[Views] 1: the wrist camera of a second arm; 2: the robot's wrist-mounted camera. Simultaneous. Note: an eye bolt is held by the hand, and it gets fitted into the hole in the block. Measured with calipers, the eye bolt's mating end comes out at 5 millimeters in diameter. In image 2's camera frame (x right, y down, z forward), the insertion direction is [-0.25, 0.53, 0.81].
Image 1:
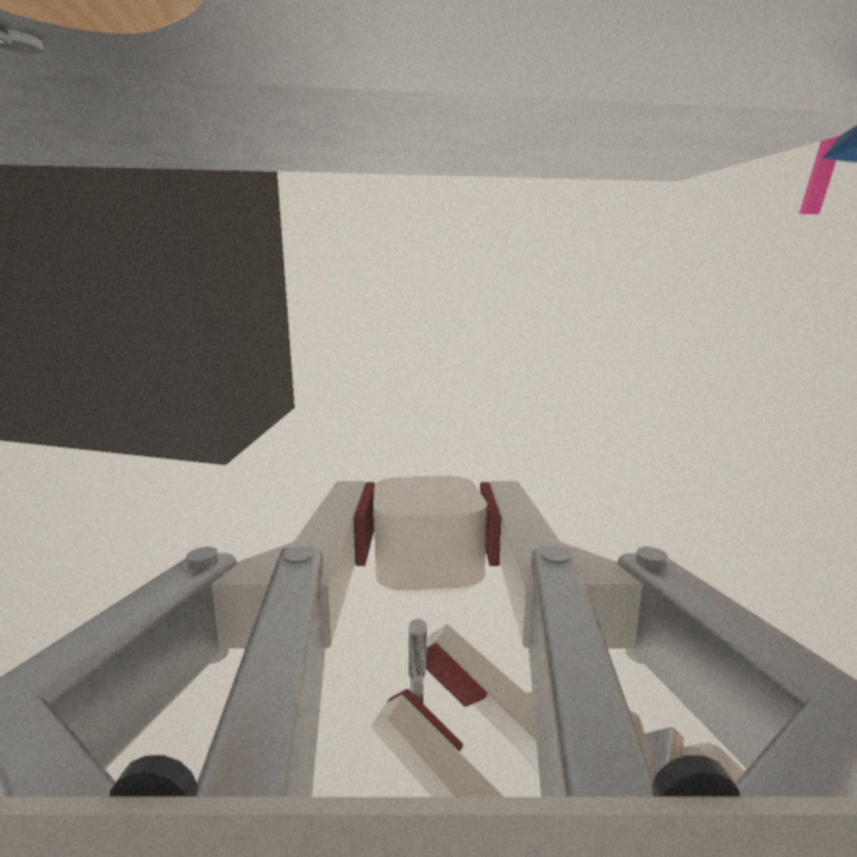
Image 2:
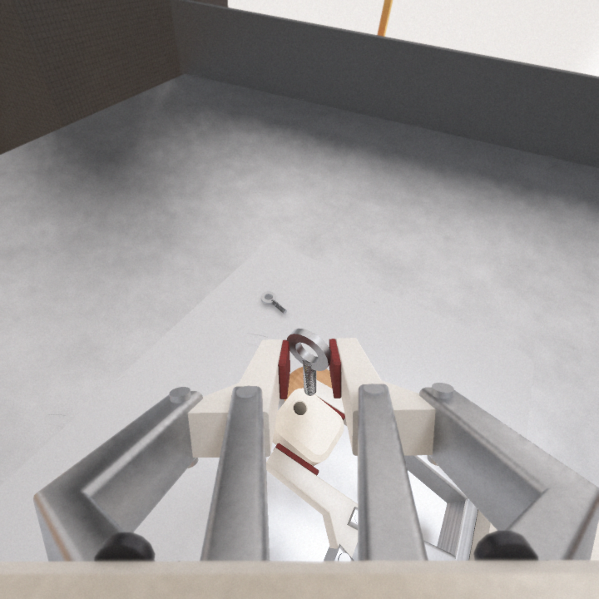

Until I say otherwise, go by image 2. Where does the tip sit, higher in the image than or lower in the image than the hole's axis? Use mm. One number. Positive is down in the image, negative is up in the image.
-1.1

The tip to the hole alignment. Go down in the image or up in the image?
Down

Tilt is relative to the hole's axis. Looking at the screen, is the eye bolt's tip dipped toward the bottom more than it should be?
Yes

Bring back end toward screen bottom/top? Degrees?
Toward screen bottom, 11.8°

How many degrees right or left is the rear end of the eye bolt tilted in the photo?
16.2° left.

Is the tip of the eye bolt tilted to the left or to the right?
The tip is tilted to the right.
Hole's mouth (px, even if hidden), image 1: (418, 555)
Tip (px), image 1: (418, 625)
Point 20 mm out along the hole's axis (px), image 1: (419, 628)
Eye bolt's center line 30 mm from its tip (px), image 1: (416, 693)
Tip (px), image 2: (310, 390)
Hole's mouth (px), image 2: (300, 408)
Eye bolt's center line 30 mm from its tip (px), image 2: (309, 342)
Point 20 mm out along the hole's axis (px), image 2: (313, 393)
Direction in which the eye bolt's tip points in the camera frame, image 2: [0.04, 0.71, 0.70]
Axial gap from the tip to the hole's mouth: 20.3 mm
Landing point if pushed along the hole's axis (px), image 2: (297, 405)
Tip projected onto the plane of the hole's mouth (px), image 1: (417, 552)

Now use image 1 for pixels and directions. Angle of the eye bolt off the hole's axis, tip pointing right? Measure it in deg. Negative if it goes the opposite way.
+1.5

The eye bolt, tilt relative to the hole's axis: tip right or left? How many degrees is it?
Right, 1.5°

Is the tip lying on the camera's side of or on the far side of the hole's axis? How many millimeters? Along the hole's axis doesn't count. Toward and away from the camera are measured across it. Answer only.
Far side, 1.7 mm

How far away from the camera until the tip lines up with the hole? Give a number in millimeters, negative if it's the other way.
-1.7
